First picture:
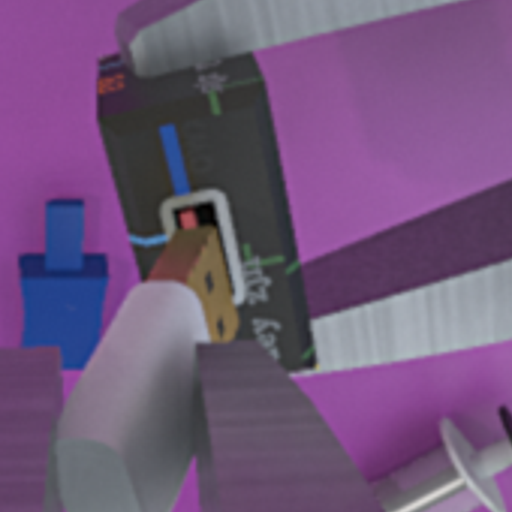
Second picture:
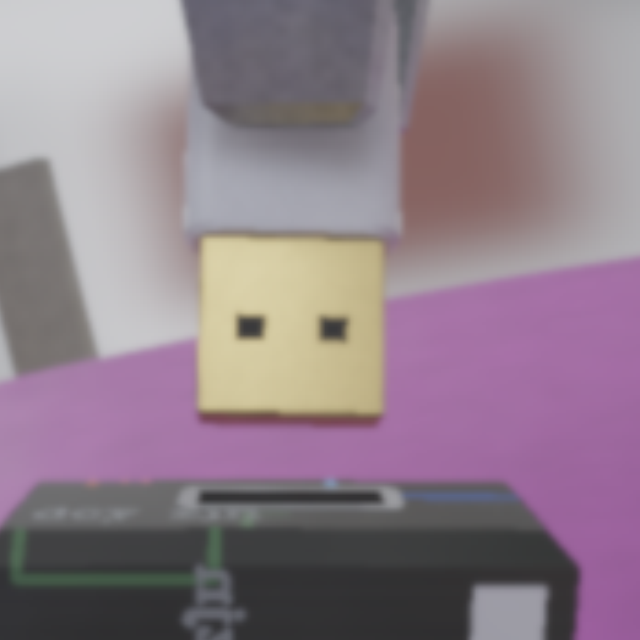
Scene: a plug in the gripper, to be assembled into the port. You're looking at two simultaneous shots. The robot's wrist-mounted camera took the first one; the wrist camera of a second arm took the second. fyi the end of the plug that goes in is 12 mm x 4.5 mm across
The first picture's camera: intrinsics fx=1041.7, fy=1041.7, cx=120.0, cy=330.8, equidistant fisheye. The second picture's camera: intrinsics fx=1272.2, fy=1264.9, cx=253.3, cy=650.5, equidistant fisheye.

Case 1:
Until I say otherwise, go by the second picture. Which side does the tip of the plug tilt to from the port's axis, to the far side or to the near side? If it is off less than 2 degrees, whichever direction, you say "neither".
near side
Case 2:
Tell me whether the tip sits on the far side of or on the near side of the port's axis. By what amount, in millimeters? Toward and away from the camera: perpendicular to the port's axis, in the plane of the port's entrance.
far side, 0.1 mm
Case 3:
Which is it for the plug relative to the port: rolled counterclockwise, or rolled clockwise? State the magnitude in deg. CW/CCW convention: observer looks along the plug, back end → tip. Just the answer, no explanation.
counterclockwise, 1 degree
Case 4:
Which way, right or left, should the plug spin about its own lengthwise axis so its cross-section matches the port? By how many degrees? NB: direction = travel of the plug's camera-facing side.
left, 1 degree
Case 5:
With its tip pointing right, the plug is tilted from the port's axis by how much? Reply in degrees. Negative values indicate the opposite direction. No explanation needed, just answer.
-1
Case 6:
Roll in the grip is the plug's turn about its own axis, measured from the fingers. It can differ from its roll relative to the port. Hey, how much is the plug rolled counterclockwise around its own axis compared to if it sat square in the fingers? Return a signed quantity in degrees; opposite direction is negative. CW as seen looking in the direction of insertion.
+14
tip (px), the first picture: (208, 276)
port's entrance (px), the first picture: (204, 253)
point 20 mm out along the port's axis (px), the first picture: (221, 354)
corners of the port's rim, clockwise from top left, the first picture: (171, 208), (214, 198), (236, 295), (194, 304)
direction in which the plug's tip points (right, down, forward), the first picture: [0.32, -0.56, 0.77]
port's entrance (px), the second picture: (290, 497)
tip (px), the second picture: (289, 421)
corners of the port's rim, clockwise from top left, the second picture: (199, 490), (380, 490), (386, 505), (195, 505)
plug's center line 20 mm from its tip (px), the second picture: (292, 138)
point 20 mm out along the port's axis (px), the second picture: (291, 192)
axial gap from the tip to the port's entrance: 5.1 mm
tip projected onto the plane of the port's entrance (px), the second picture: (289, 497)
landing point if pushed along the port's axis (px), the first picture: (204, 253)
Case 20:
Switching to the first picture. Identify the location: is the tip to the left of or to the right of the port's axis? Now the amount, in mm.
left, 0.1 mm
